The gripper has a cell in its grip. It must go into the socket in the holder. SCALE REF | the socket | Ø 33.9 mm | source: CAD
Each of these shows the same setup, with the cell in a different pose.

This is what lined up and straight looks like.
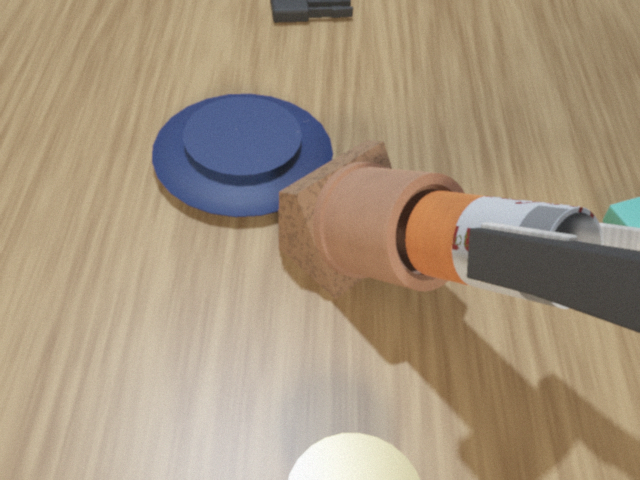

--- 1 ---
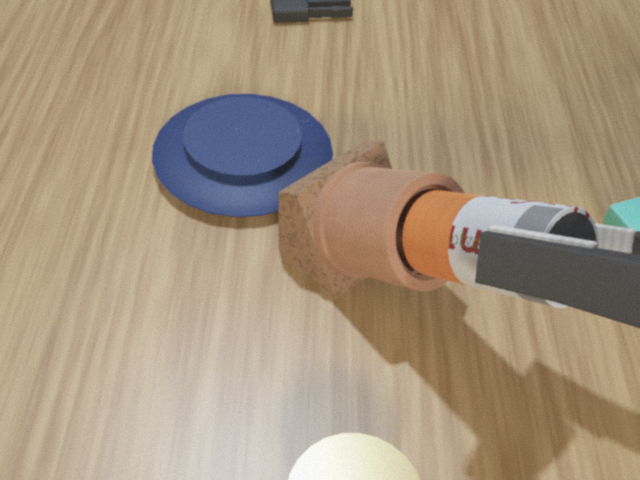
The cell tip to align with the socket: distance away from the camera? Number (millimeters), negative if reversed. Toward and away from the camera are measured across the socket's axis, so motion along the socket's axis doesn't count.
0.1

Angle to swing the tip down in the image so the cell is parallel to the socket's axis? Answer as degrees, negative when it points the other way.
0
